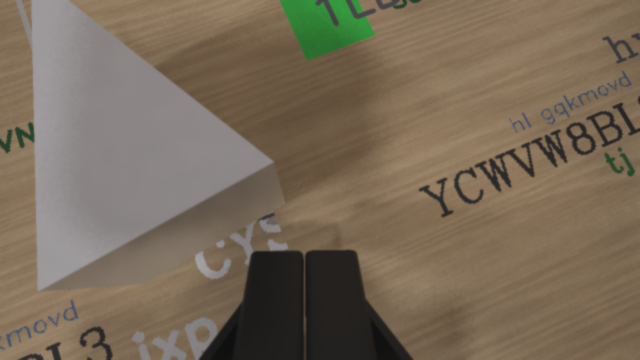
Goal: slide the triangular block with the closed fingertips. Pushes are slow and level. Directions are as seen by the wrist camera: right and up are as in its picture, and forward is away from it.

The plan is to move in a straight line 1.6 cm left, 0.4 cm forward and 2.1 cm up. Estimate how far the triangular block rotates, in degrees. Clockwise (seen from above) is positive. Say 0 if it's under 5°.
-17
